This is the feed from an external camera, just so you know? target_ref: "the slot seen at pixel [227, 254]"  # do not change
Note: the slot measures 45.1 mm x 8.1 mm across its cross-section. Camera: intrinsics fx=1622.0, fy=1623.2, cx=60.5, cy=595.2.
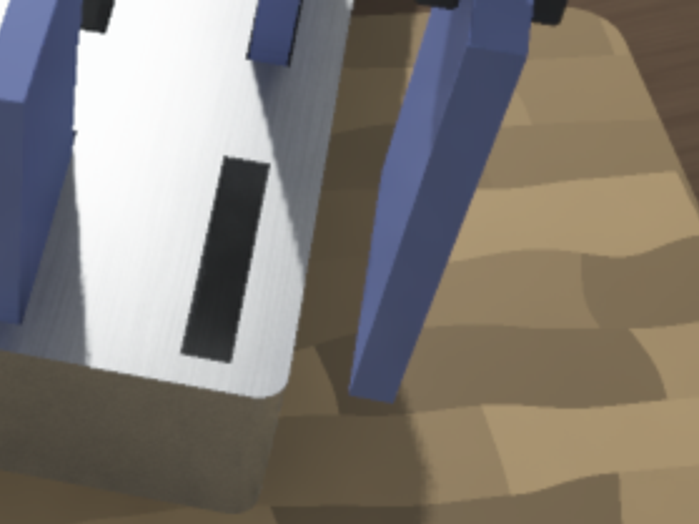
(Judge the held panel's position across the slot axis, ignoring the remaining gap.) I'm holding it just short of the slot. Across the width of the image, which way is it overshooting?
To the right.
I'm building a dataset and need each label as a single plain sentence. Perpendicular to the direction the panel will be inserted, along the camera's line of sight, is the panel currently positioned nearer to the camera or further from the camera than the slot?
It is positioned nearer to the camera.
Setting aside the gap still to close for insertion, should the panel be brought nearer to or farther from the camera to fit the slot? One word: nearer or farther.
farther
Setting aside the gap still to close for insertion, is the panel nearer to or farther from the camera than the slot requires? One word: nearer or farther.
nearer
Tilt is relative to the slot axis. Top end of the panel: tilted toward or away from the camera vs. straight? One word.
toward
